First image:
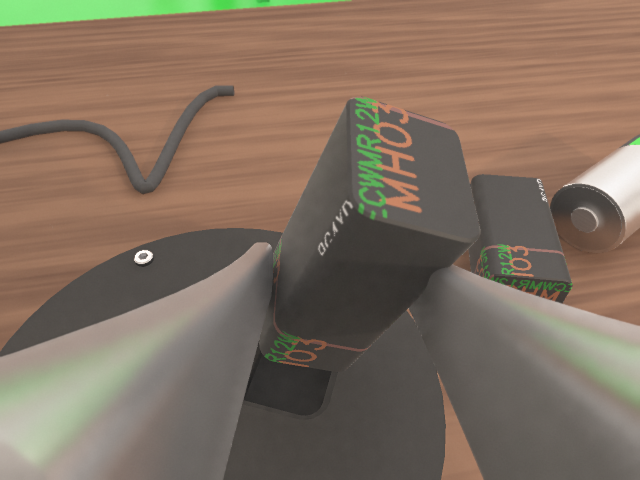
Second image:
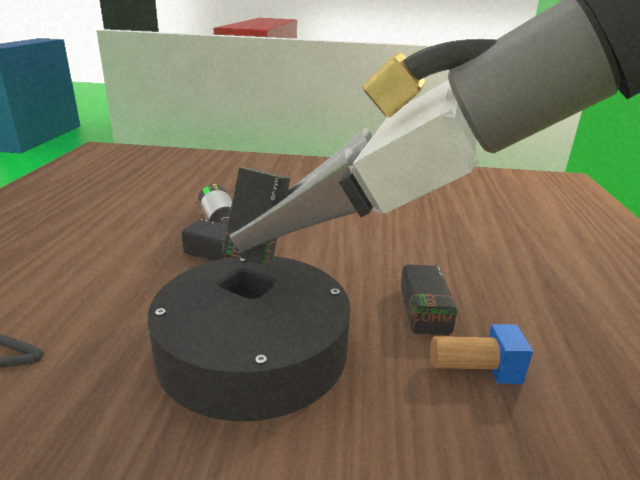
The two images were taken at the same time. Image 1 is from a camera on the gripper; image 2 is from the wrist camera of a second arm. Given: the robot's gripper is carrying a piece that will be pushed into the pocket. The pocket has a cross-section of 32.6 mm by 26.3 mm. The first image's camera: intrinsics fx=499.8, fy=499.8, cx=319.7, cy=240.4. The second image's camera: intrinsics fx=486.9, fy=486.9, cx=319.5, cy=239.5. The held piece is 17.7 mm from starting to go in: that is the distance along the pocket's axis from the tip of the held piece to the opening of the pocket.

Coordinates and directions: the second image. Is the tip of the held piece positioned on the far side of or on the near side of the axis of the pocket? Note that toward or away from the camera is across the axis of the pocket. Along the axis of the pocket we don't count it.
Far side
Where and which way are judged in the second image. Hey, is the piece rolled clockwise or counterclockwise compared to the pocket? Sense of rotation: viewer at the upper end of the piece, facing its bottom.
Counterclockwise
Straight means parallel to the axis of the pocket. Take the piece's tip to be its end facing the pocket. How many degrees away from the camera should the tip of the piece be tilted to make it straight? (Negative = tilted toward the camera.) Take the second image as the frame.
16°
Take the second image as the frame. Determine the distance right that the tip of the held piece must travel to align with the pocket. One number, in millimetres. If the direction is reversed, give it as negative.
-1.1
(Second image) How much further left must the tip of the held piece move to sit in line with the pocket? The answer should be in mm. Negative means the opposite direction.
+1.1
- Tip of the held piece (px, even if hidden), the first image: (307, 313)
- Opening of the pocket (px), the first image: (289, 352)
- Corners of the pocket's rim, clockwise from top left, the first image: (265, 299), (346, 317), (317, 416), (224, 392)
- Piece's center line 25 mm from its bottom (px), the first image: (342, 262)
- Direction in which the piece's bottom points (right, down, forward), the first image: [-0.34, 0.57, 0.75]
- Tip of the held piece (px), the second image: (247, 256)
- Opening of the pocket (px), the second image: (247, 282)
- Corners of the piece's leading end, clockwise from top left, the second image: (220, 252), (234, 248), (273, 259), (261, 264)
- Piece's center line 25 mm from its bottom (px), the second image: (255, 220)
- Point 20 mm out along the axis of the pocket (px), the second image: (246, 257)
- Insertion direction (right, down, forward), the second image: [-0.04, 0.89, 0.46]
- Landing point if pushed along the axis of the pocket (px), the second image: (248, 278)
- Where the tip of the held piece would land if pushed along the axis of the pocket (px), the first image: (308, 348)
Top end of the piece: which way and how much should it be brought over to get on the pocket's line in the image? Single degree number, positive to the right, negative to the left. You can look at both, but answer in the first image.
-19°
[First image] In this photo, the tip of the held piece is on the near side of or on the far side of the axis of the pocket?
Far side
